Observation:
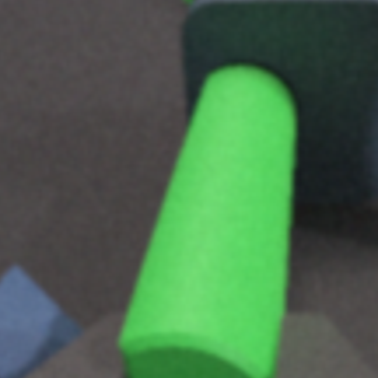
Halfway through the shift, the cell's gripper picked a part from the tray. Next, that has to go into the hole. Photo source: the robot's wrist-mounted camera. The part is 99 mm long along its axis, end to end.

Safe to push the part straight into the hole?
Yes. It's lined up and straight, so push it straight in.
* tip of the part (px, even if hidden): (242, 115)
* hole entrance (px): (244, 114)
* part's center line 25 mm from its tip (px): (232, 160)
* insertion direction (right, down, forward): [-0.04, -0.51, 0.86]
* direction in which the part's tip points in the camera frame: [-0.04, -0.51, 0.86]
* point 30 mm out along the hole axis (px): (233, 170)
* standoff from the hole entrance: 0.0019 m
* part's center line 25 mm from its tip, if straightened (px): (232, 161)
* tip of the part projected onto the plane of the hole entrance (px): (243, 112)
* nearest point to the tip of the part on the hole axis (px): (244, 117)
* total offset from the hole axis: 0.0007 m
